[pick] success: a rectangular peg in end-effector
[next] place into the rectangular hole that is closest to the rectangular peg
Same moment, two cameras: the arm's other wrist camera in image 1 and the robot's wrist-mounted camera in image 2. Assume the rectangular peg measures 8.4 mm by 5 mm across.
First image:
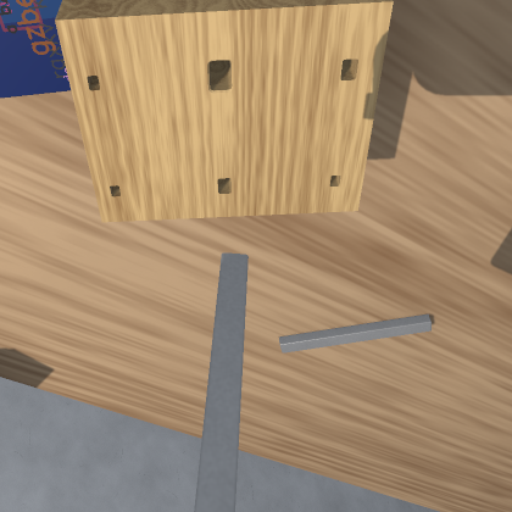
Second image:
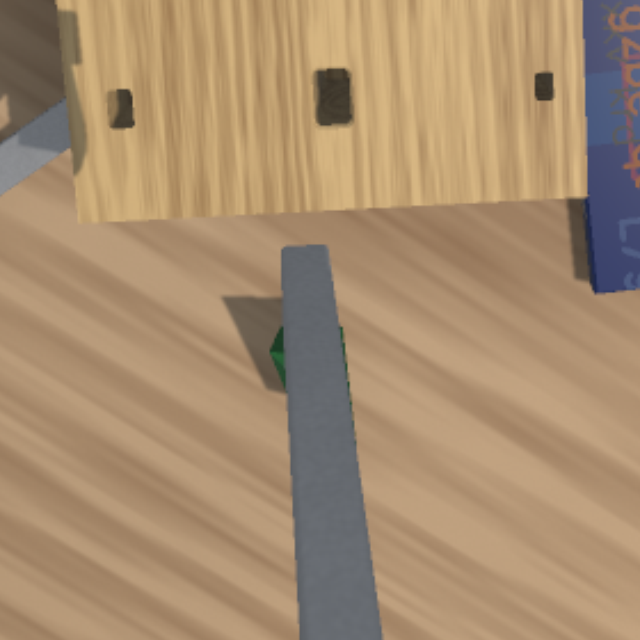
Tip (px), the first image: [234, 269]
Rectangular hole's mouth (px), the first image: [220, 76]
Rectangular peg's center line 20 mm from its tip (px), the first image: [227, 358]
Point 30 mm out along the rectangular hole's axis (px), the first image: [225, 144]
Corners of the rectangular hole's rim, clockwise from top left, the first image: [208, 62], [231, 60], [232, 90], [210, 91]
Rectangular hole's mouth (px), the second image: [331, 97]
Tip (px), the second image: [305, 280]
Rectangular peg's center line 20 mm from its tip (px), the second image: [316, 400]
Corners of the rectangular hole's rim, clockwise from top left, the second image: [311, 70], [348, 68], [351, 124], [315, 126]
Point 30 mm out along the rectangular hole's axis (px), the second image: [323, 155]
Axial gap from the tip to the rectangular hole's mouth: 68.4 mm
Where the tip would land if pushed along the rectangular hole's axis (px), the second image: [331, 103]
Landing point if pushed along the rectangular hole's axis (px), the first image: [220, 73]
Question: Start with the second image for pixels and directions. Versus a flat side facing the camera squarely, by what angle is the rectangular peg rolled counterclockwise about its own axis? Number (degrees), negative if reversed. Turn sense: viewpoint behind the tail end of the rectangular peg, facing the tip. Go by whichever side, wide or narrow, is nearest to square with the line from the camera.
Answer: -4
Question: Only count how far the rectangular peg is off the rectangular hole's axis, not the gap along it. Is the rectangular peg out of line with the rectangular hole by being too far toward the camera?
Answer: No
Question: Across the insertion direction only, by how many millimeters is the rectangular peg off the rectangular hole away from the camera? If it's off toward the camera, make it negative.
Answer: +0.9 mm
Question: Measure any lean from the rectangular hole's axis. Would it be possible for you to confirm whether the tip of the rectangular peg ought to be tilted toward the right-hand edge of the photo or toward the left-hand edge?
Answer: It ought to be tilted toward the right-hand edge.
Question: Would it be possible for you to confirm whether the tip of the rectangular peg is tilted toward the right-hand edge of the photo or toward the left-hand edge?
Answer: It is tilted toward the left-hand edge.
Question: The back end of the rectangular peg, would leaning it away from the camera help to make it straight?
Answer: No
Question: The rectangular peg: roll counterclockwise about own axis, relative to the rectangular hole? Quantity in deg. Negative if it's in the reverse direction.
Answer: -3
